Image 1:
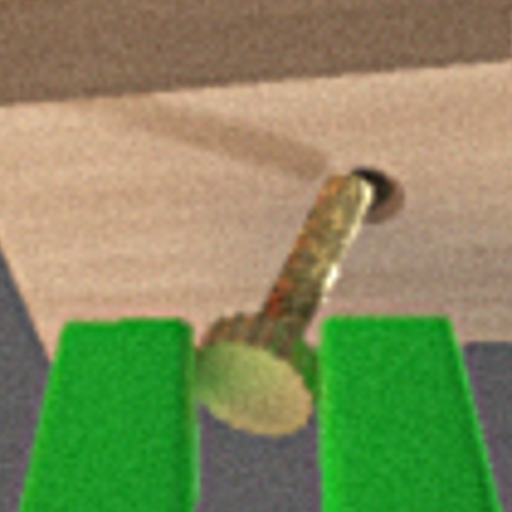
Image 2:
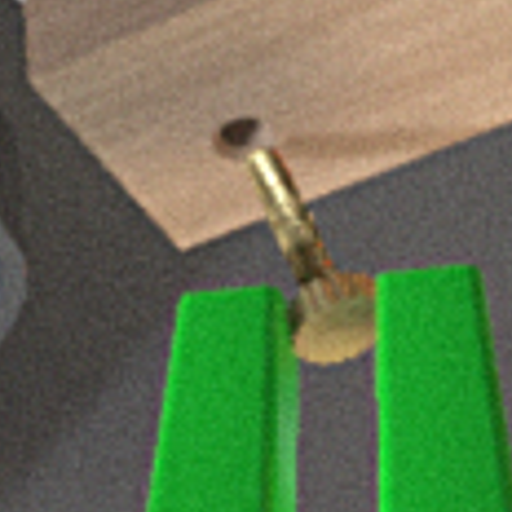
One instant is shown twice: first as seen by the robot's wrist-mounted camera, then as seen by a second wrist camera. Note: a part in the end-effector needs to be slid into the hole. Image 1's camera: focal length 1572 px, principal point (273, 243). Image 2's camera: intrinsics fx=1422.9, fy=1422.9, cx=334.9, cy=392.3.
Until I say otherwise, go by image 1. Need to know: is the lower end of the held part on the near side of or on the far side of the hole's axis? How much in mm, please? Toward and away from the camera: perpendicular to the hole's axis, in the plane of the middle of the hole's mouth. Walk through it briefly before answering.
Image 1: tip at (347, 190), hole at (365, 195)
Image 2: tip at (262, 160), hole at (243, 139)
Let g be the gap along the axis, d the offset away from image 1's camera, and s the offset to the right in image 1
s ≈ -1.5 mm
In image 1 it looks -0.3 mm out along the axis: 0.66 g + 0.75 d + 0.01 s = -0.3
In image 2 it looks 2.3 mm out along the axis: 0.75 g - 0.66 d + 0.04 s = 2.3
Solving: g = 1.6 mm, d = -1.8 mm
=> Near side, 1.8 mm

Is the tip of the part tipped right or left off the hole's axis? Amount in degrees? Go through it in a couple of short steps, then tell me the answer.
Tip at (347, 190)
20 mm back along its center line: (262, 362)
If it were straight, that would be at (319, 371)
The difference has a component of 57.4 px left
At about 13.83 px/mm, that's 57.4 / 13.83 = 4.2 mm
Its back end leans asin(4.2 / 20) = 12° that way, so its tip points right
=> Right, 12°

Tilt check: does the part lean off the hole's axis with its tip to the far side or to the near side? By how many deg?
Near side, 1°

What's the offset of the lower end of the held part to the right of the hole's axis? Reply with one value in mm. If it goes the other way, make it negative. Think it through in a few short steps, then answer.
Tip at (347, 190), hole at (365, 195)
Gap along the axis ≈ 1.6 mm
Pushed straight in, it lands at (349, 177)
Its miss has a component of 18.3 px left
Scale that way ≈ 12.16 px/mm
Offset = 18.3 / 12.16 = 1.5 mm
=> -1.5
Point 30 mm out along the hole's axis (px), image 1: (324, 481)
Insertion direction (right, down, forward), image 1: [0.14, -0.68, 0.72]
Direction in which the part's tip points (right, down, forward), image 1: [0.34, -0.65, 0.68]
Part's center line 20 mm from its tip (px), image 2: (331, 308)
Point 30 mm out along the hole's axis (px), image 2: (283, 391)
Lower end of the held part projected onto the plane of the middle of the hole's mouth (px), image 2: (260, 148)

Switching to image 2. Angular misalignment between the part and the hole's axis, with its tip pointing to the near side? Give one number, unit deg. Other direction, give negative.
-2
